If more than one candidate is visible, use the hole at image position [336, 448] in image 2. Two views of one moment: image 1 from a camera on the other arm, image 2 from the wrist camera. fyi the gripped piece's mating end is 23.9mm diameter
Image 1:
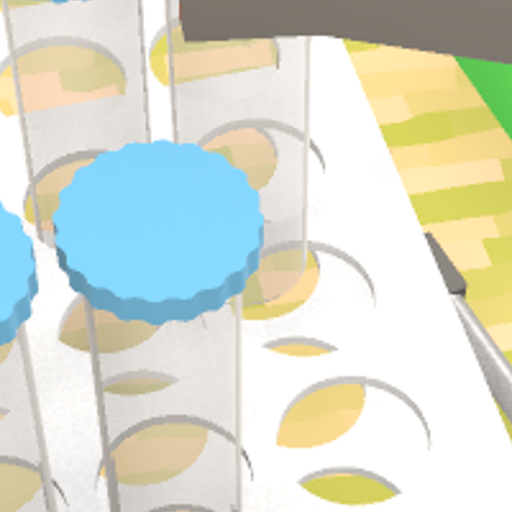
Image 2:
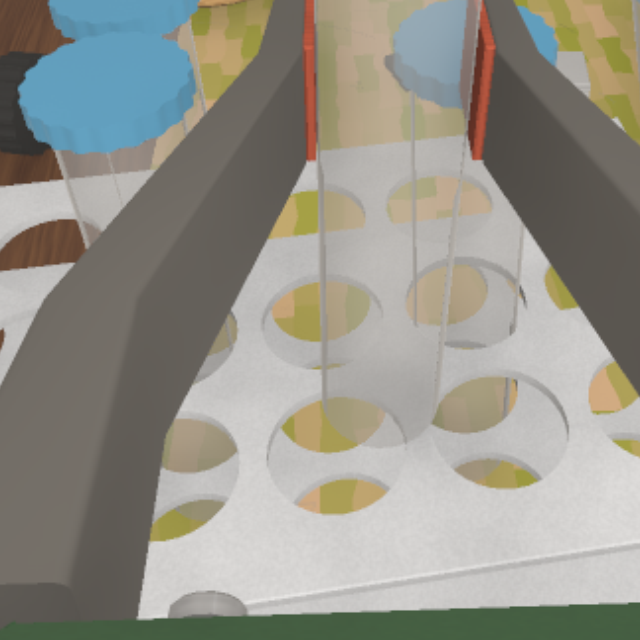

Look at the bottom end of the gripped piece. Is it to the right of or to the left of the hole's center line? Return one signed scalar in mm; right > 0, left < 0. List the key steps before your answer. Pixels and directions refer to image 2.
Tip at (380,398), hole at (336,448)
Gap along the axis ≈ 1.7 mm
Pushed straight in, it lands at (380,403)
Its miss has a component of 47.1 px right
Scale that way ≈ 4.95 px/mm
Offset = 47.1 / 4.95 = 9.5 mm
Answer: 9.5
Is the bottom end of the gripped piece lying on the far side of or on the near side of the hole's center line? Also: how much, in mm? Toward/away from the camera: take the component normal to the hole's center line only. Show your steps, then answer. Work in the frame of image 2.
Image 2: tip at (380,398), hole at (336,448)
Image 1: tip at (243,261), hole at (302,297)
Let g be the gap along the axis, d the offset away from image 2's camera, and s the offset to the right in image 2
s ≈ 9.5 mm
In image 2 it looks 8.3 mm out along the axis: 0.54 g + 0.84 d - 0.04 s = 8.3
In image 1 it looks 6.3 mm out along the axis: 0.61 g - 0.22 d + 0.76 s = 6.3
Solving: g = 1.8 mm, d = 9.2 mm
Answer: far side, 9.2 mm
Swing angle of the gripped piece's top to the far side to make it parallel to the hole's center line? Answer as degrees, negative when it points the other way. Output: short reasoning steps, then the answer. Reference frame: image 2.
If it were straight, the gripped piece would be seen about 35° from end-on
It's seen about 36° from end-on
Its top leans 36 - 35 = 1° to the far side, so its tip points to the near side
Answer: -1
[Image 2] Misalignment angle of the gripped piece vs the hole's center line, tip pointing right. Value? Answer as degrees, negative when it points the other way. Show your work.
Tip at (380,398)
50 mm back along its center line: (387,222)
If it were straight, that would be at (370,223)
The difference has a component of 17.4 px right
At about 5.8 px/mm, that's 17.4 / 5.8 = 3.0 mm
Its top leans asin(3.0 / 50) = 3° that way, so its tip points left
Answer: -3
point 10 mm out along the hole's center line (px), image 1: (304,264)
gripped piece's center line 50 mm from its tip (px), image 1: (239,61)
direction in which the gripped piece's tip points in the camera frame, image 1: [0.00, 0.60, 0.80]
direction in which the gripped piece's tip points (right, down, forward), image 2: [-0.03, 0.79, 0.61]
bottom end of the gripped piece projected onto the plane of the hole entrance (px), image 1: (243,266)
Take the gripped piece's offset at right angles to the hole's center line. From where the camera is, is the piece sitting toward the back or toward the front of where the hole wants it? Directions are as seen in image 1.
back
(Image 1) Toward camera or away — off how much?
7.0 mm away from the camera.
